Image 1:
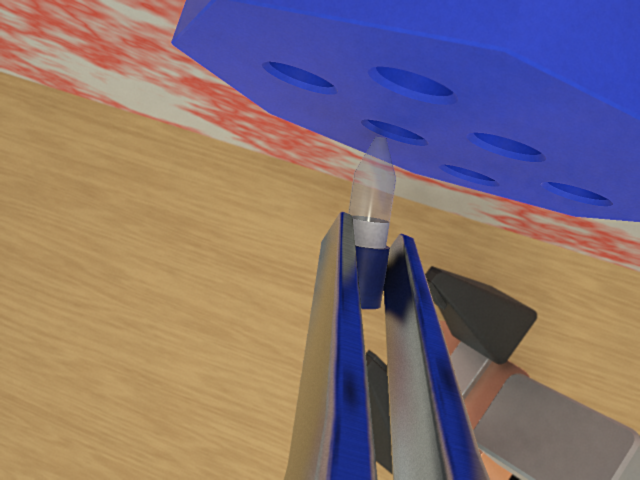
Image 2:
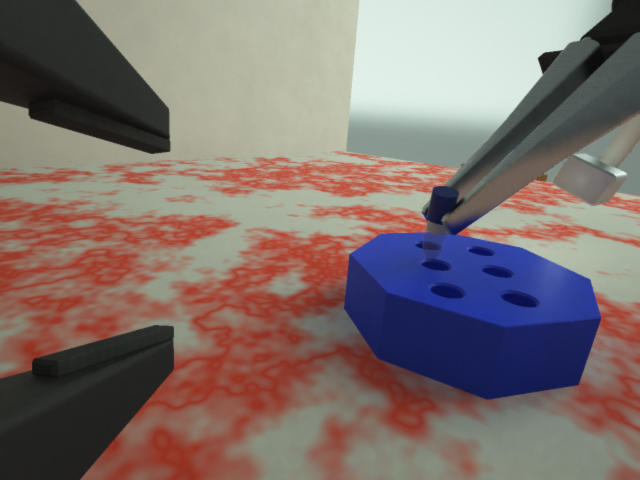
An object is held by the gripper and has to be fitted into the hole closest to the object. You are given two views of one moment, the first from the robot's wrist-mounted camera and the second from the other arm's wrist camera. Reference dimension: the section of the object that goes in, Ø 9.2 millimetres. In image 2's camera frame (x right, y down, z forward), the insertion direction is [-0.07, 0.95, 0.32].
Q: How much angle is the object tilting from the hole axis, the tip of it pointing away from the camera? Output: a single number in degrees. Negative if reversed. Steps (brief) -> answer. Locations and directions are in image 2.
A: If it were straight, the object would be seen about 70° from end-on
It's seen about 56° from end-on
Its back end leans 70 - 56 = 14° nearer to the camera, so its tip points further from the camera
Final answer: 14
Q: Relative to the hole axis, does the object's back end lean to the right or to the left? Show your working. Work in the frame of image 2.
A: Tip at (429, 260)
30 mm back along its center line: (442, 205)
If it were straight, that would be at (439, 199)
The difference has a component of 3.7 px to the right
At about 2.34 px/mm, that's 3.7 / 2.34 = 1.6 mm
Its back end leans asin(1.6 / 30) = 3° that way, so its tip points to the left
Final answer: Right
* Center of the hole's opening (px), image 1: (394, 133)
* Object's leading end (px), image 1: (380, 137)
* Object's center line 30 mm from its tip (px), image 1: (360, 272)
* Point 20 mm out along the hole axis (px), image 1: (363, 221)
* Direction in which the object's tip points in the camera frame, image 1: [0.14, -0.98, -0.14]
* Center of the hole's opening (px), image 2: (435, 264)
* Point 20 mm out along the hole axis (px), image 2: (442, 224)
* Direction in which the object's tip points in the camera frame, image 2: [-0.04, 0.83, 0.55]
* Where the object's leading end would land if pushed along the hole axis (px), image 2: (428, 263)
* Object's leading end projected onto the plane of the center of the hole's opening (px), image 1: (382, 131)
